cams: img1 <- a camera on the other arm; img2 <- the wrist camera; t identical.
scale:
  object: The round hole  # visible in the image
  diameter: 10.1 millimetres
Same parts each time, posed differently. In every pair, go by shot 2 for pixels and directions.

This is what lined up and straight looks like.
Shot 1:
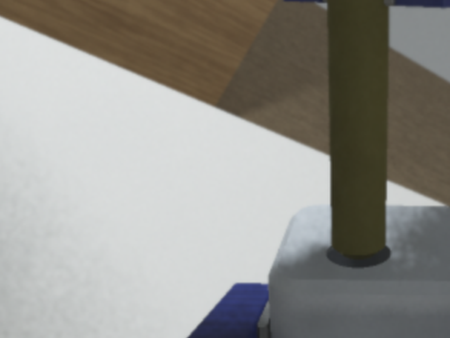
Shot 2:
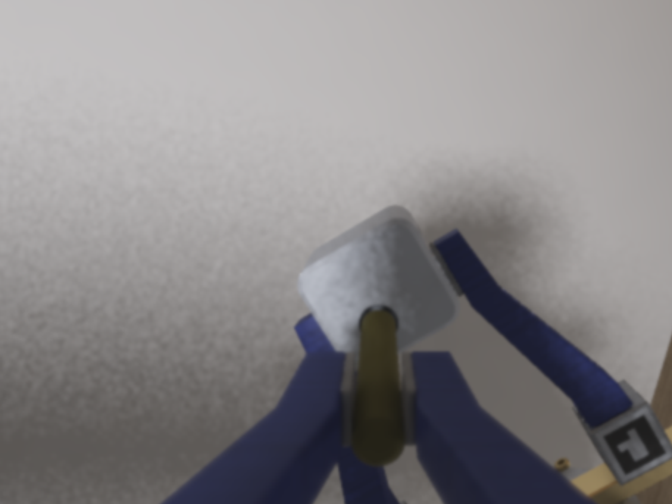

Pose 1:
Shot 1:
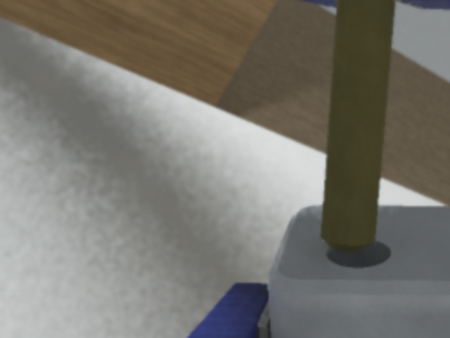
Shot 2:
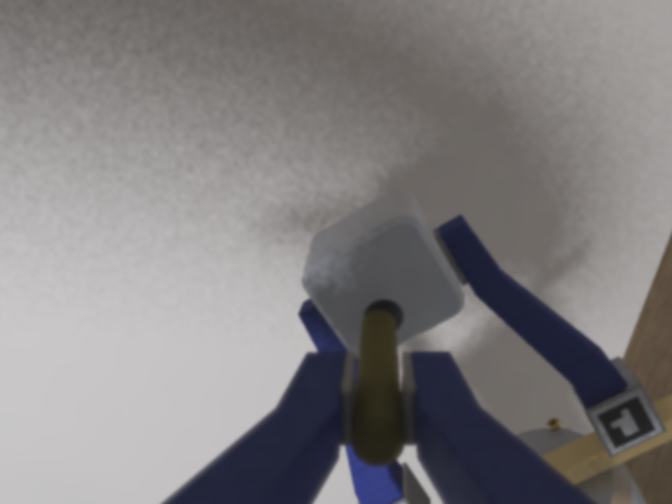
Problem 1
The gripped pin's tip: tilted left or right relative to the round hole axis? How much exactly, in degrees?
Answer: 1° right
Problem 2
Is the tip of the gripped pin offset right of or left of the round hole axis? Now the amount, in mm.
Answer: 1.3 mm left
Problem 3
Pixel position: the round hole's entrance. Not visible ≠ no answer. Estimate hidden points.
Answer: [383, 317]
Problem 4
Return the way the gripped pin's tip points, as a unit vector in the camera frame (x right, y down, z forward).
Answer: [-0.03, -0.17, 0.99]

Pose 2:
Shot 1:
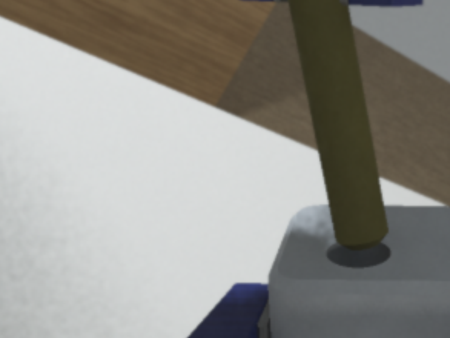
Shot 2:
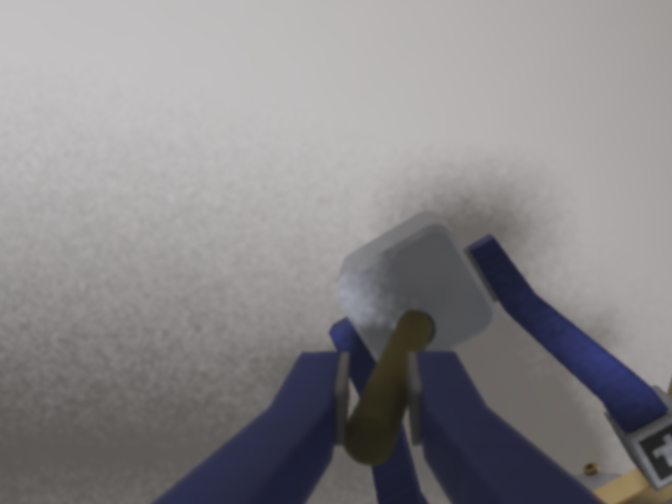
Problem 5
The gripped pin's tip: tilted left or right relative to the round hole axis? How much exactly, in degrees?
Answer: 12° right
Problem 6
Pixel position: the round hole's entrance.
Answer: [415, 329]
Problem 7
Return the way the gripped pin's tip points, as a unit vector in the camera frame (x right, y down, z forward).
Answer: [0.18, -0.17, 0.97]

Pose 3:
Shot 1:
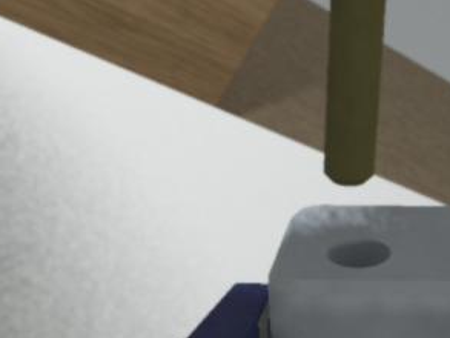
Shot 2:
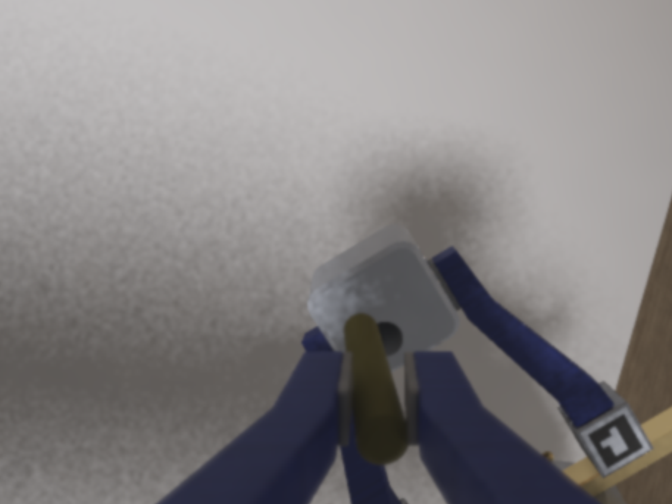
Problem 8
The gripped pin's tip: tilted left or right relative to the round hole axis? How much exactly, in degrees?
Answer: 2° left
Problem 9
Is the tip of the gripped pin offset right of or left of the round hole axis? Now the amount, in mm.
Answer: 5.7 mm left
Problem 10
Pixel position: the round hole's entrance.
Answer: [384, 339]
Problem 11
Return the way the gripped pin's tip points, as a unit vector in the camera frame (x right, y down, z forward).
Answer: [-0.13, -0.15, 0.98]
